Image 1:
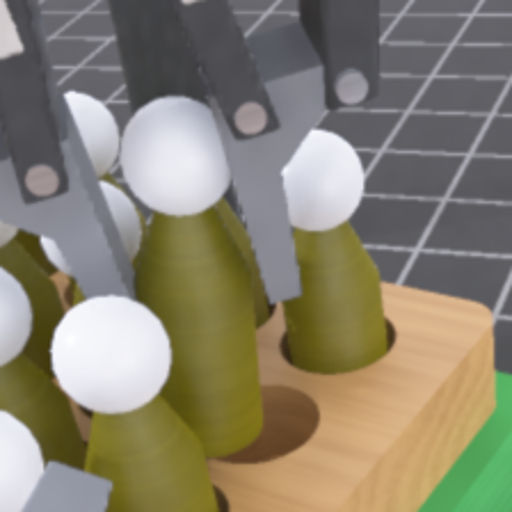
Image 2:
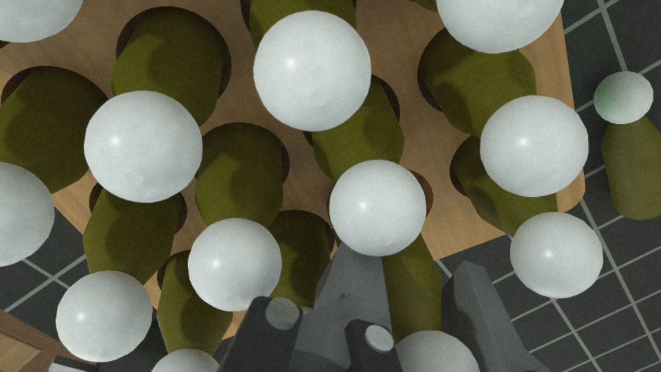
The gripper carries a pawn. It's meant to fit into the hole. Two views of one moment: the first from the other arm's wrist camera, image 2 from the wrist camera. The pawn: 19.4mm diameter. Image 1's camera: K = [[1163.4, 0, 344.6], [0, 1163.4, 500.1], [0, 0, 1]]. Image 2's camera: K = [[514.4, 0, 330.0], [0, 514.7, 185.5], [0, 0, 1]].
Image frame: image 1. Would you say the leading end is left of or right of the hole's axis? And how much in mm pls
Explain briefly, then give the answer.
Leading end at [210, 426], hole at [256, 422]
Gap along the axis ≈ 1.6 mm
Pushed straight in, it lands at [211, 433]
Its miss has a component of 46.1 px left
Scale that way ≈ 5.46 px/mm
Offset = 46.1 / 5.46 = 8.4 mm
So: Left, 8.4 mm

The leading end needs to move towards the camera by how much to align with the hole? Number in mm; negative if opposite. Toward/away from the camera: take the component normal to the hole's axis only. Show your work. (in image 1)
Image 1: leading end at [210, 426], hole at [256, 422]
Image 2: leading end at [362, 200], hole at [390, 204]
Let g be the gap along the axis, d the offset away from image 1's camera, and s the offset to the right in image 1
s ≈ -8.4 mm
In image 1 it looks 1.1 mm out along the axis: 0.8 g + 0.6 d + 0.01 s = 1.1
In image 2 it looks -3.3 mm out along the axis: 0.64 g - 0.57 d + 0.52 s = -3.3
Solving: g = 1.6 mm, d = -0.1 mm
So: -0.1
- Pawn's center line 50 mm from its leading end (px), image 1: [179, 168]
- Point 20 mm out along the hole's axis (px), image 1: [237, 332]
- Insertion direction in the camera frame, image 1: [0.11, 0.74, 0.66]
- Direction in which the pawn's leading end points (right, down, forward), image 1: [0.02, 0.75, 0.66]
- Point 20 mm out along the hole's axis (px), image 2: [407, 256]
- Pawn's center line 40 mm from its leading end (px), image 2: [411, 326]
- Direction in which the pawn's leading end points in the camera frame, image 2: [-0.19, -0.61, 0.77]
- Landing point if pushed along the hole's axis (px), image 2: [361, 196]

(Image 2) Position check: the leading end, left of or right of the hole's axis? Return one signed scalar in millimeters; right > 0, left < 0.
-6.5
